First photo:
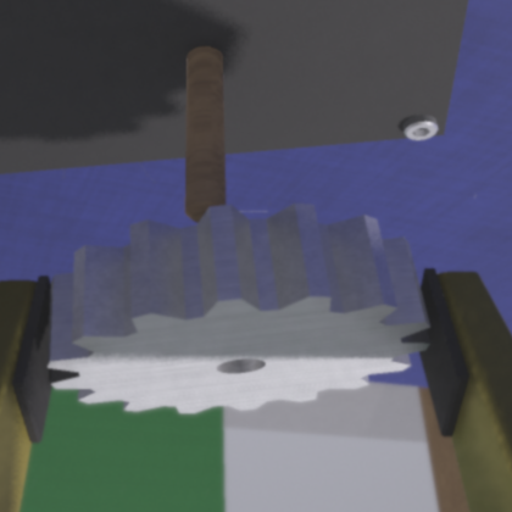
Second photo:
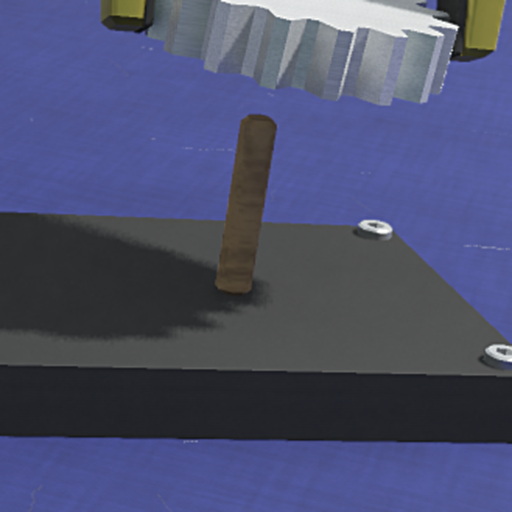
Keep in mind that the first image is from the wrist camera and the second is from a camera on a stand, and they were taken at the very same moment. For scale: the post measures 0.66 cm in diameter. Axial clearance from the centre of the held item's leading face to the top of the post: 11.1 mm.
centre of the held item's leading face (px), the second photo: [291, 57]
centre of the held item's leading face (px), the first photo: [232, 286]
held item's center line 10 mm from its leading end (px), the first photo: [239, 355]
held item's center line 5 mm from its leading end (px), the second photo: [298, 29]
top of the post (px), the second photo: [259, 117]
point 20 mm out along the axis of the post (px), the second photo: [277, 4]
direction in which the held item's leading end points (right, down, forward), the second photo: [-0.18, 0.90, 0.41]
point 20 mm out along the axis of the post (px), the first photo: [206, 347]
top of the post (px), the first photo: [205, 217]

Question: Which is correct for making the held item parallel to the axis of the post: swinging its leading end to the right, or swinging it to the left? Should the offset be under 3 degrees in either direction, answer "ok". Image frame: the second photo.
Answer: right

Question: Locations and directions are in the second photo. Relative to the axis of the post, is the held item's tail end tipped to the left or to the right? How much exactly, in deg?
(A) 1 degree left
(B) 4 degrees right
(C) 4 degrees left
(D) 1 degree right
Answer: B
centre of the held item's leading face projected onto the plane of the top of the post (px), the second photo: [281, 119]

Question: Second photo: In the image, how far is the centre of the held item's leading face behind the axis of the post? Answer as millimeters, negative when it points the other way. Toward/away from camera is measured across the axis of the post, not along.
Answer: 1

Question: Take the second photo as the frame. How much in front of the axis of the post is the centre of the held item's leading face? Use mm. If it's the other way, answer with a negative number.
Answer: -1
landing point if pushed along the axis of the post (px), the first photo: [230, 217]

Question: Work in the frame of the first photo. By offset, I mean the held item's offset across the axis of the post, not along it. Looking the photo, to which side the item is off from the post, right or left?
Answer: Right

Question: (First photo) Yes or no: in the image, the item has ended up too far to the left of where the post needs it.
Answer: No
